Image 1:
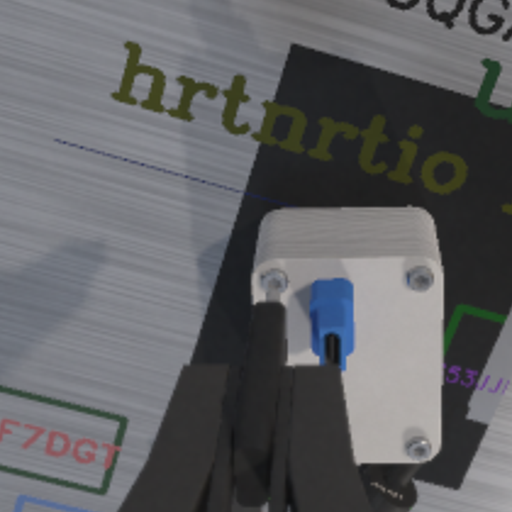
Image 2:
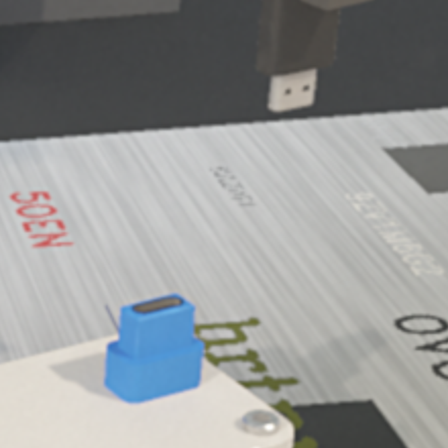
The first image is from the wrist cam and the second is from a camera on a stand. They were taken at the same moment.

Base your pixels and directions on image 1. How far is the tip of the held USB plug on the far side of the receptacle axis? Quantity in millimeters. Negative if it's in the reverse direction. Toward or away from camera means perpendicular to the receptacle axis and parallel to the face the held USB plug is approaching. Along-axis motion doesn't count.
-30.0
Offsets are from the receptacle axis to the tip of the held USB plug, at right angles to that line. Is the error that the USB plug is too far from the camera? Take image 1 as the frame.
No
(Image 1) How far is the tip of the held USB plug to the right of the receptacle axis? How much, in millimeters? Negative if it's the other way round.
-11.9
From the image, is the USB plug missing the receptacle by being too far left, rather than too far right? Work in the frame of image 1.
Yes
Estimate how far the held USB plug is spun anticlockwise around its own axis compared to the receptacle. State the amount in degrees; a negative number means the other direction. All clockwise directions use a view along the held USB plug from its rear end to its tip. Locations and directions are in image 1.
-1.3
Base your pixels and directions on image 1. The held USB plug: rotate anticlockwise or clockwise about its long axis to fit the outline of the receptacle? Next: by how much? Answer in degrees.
1.3° anticlockwise
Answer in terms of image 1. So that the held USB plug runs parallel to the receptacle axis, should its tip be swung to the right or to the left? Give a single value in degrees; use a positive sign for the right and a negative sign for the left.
-0.6
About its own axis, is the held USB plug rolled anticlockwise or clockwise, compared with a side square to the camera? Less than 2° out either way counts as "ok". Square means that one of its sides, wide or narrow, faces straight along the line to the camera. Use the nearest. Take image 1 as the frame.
anticlockwise
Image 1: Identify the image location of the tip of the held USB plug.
(273, 307)
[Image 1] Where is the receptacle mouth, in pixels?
(332, 350)
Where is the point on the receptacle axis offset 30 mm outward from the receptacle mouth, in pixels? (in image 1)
(330, 454)
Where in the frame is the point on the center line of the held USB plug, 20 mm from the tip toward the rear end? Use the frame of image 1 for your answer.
(263, 383)
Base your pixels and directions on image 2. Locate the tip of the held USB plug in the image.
(290, 106)
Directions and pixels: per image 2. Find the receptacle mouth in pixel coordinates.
(157, 305)
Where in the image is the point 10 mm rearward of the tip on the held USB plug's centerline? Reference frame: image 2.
(296, 50)
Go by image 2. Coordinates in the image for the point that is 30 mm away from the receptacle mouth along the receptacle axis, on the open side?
(169, 142)
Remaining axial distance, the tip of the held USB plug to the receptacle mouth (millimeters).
27.3 mm
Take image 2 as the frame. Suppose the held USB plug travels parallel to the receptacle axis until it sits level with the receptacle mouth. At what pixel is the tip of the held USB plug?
(275, 248)
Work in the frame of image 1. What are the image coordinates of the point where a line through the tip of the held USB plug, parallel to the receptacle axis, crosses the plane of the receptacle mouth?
(283, 227)
